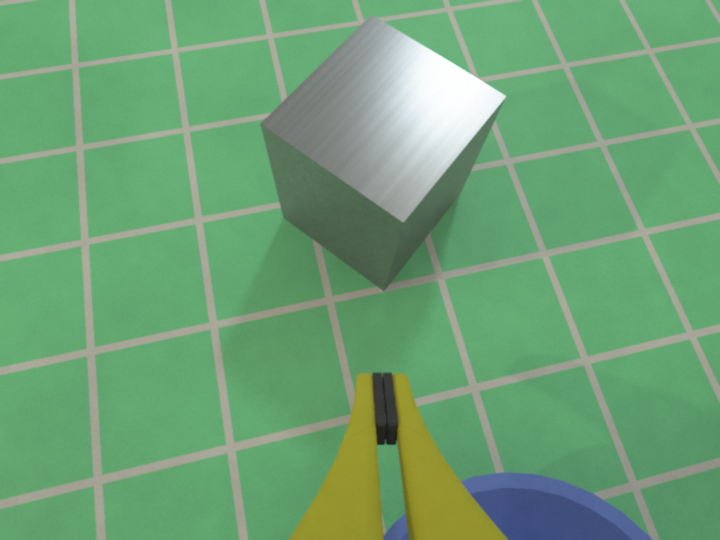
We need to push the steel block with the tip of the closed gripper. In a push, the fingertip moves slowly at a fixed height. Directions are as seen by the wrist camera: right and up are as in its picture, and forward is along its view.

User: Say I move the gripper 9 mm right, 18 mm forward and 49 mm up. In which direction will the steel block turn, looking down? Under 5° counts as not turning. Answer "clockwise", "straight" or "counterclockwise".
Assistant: counterclockwise

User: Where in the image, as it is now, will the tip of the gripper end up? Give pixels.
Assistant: (409, 195)

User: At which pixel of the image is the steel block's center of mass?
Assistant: (378, 166)

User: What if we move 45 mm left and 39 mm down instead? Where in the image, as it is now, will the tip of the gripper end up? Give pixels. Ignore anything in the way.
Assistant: (200, 539)
